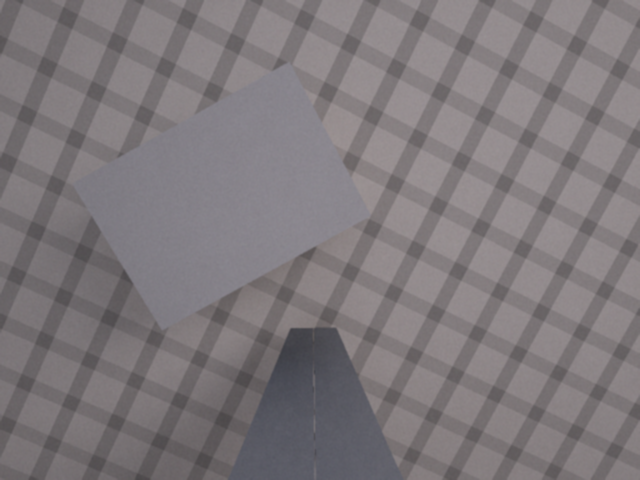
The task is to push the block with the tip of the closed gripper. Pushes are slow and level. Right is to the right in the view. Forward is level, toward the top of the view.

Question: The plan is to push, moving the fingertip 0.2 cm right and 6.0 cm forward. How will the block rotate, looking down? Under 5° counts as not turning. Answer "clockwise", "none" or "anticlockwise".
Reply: anticlockwise

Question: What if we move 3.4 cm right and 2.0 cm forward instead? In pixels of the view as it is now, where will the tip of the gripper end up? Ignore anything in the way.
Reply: (418, 276)

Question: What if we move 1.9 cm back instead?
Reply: (313, 394)
